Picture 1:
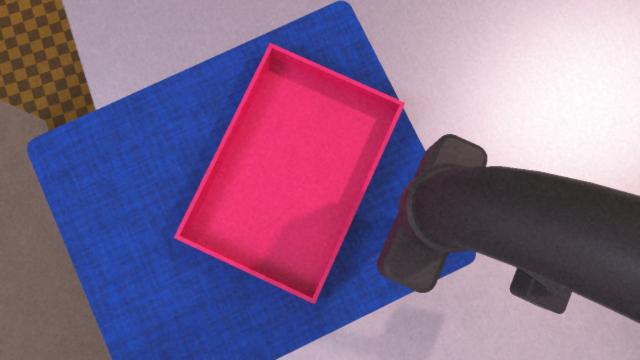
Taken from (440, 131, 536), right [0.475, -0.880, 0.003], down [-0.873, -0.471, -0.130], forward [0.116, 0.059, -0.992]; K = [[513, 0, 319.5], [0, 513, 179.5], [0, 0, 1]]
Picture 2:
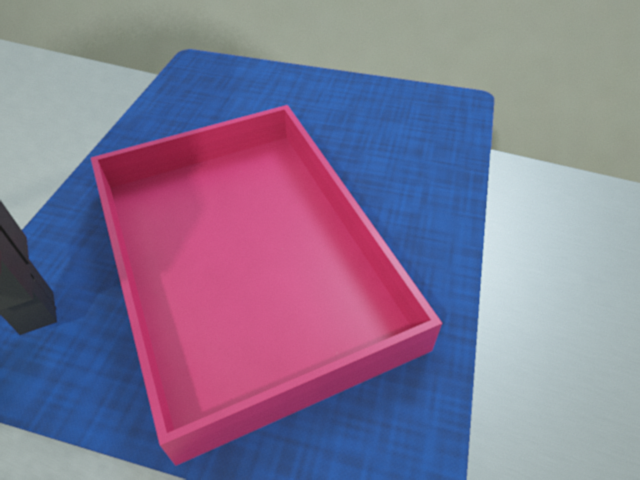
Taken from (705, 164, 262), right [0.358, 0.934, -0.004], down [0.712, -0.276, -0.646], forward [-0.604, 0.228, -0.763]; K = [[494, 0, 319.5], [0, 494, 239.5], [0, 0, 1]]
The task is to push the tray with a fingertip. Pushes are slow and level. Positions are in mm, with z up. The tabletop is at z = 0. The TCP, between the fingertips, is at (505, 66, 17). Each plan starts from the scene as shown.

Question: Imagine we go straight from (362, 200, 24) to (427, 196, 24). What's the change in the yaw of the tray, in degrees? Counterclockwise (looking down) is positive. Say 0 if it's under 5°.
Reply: 0

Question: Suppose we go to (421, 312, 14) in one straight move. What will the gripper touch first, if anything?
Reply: The tray

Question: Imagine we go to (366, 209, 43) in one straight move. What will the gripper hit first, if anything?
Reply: The tray

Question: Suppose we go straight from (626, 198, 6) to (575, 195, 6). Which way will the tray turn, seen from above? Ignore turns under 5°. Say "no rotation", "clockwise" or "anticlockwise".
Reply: no rotation

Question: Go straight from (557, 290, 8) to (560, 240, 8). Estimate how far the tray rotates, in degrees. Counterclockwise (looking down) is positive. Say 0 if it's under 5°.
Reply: -13

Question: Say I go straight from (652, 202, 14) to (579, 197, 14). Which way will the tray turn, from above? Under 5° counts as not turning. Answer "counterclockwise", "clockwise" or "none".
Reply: none

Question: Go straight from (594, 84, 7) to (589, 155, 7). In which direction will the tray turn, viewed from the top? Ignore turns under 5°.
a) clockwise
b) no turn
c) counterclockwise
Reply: c

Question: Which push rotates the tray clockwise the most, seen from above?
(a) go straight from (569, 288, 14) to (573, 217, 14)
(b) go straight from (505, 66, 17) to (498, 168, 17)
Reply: (a)

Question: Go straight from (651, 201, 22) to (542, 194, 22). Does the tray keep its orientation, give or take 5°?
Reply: Yes

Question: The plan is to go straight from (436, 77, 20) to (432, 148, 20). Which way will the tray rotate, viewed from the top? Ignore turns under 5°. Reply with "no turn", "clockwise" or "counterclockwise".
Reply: clockwise

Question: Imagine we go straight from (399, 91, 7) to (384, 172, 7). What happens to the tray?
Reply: It slides, and turns clockwise by about 25° (seen from above).

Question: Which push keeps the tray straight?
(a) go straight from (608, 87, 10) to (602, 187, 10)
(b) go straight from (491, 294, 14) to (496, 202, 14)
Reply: (b)

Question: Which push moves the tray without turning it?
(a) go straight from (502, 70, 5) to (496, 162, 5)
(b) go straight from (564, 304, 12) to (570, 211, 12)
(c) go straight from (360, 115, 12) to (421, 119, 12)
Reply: (a)
